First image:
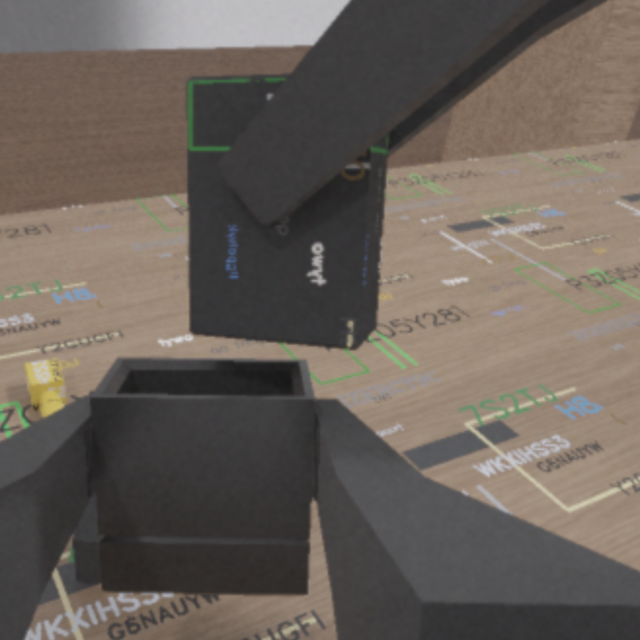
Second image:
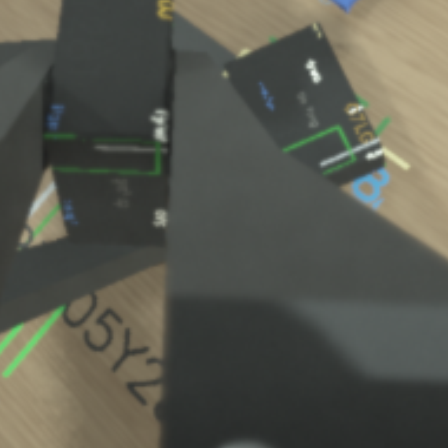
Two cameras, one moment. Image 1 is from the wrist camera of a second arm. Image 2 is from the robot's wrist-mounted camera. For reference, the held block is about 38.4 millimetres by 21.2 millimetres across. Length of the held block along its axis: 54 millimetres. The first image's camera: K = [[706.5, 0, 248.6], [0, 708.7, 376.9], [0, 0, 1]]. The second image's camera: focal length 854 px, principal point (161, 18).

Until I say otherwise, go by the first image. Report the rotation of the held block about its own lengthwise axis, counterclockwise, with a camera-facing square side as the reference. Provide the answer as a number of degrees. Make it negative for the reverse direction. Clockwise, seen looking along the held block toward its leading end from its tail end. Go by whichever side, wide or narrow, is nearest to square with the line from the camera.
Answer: -16.4
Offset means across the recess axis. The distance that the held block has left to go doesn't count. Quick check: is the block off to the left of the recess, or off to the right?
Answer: It's off to the right.
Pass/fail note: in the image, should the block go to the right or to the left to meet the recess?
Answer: To the left
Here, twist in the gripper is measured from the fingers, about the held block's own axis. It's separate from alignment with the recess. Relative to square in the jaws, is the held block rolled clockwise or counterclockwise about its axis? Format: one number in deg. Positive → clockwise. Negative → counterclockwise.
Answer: 0.0
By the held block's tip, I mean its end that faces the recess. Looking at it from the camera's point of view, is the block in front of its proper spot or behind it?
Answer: behind
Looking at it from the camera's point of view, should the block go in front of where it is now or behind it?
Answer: front
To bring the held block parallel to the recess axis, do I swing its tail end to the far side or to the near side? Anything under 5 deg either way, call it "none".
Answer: none
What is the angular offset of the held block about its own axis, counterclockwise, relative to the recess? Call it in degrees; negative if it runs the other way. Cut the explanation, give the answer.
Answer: -18.7
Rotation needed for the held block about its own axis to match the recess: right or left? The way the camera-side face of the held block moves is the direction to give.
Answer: Right
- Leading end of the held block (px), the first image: (285, 333)
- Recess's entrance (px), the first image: (207, 376)
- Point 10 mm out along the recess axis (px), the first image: (207, 334)
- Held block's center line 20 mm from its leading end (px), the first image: (287, 244)
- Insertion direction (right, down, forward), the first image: [-0.01, 0.95, 0.30]
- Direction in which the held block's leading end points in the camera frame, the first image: [-0.01, 0.96, 0.28]
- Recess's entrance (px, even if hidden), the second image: (102, 123)
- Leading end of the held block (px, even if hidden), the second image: (123, 166)
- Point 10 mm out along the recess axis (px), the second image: (99, 104)
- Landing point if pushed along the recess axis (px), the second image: (125, 184)
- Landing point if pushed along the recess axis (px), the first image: (284, 375)
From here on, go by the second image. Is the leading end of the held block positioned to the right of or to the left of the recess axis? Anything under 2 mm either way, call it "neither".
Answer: Right
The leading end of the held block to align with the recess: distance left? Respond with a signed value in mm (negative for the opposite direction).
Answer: 3.4
